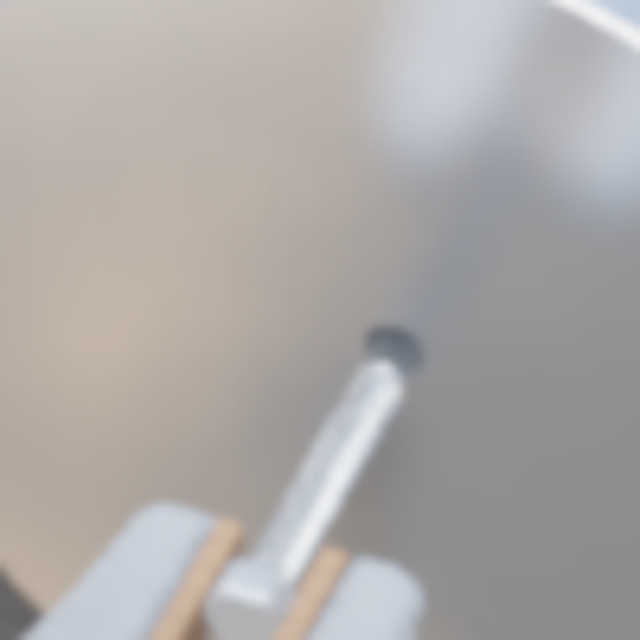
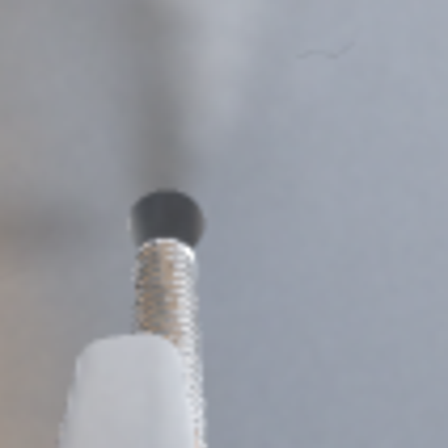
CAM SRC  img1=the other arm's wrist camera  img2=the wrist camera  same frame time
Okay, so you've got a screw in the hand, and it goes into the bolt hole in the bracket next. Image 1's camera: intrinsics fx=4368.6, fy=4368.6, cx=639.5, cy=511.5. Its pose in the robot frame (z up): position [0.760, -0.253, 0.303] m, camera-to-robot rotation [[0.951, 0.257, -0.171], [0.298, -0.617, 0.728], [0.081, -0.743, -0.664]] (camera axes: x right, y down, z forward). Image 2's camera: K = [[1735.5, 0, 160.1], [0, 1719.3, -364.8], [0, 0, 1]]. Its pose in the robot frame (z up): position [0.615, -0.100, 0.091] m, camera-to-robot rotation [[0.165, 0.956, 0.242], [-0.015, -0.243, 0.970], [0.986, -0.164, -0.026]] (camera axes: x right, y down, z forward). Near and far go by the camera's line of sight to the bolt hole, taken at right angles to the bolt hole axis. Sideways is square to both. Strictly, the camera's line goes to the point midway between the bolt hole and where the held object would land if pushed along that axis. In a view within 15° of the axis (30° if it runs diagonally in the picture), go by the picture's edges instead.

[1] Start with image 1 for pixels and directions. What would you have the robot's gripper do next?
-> It's lined up and straight, so slide it straight in.
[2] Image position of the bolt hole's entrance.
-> (394, 351)
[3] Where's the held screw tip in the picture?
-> (381, 382)
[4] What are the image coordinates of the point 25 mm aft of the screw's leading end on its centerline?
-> (266, 583)
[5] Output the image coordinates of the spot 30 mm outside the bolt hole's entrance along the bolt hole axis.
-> (256, 590)
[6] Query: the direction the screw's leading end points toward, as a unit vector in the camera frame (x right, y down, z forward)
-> [0.30, -0.62, 0.73]
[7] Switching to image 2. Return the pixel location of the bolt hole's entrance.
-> (165, 224)
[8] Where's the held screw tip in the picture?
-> (164, 263)
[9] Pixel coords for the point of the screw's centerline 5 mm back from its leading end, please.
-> (166, 312)
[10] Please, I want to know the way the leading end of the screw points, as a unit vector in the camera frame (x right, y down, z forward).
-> [-0.02, -0.24, 0.97]
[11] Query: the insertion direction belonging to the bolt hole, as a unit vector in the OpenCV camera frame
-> [-0.02, -0.24, 0.97]
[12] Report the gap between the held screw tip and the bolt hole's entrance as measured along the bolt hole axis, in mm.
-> 3.8 mm
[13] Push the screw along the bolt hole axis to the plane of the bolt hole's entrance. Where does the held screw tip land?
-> (163, 229)
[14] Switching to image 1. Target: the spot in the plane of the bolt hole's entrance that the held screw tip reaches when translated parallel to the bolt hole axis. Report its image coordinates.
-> (397, 354)
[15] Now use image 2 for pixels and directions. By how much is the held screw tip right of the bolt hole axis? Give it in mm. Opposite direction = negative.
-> -0.1
